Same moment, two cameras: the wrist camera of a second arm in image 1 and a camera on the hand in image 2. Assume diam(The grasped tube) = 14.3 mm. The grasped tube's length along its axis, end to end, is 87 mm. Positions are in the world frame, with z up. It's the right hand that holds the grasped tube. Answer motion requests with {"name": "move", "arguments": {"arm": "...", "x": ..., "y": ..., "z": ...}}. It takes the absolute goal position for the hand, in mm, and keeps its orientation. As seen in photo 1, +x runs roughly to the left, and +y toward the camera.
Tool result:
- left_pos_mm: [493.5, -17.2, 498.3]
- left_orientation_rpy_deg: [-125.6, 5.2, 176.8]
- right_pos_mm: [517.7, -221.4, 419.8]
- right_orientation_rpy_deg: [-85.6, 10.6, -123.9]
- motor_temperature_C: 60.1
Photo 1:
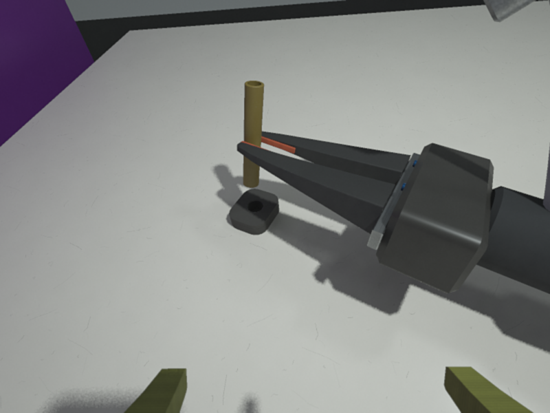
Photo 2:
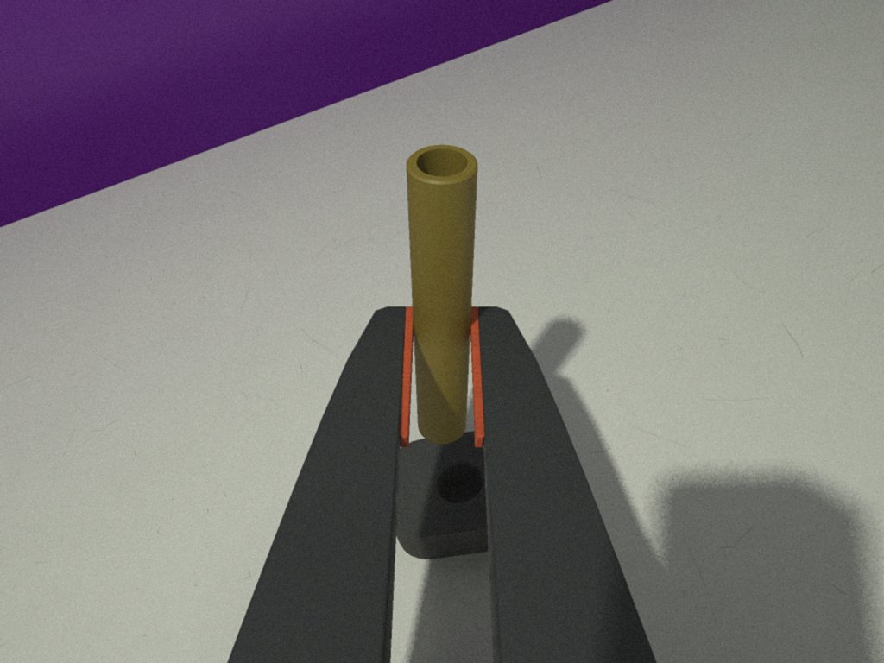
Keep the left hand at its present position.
{"name": "move", "arguments": {"arm": "left", "x": 493.5, "y": -17.2, "z": 498.3}}
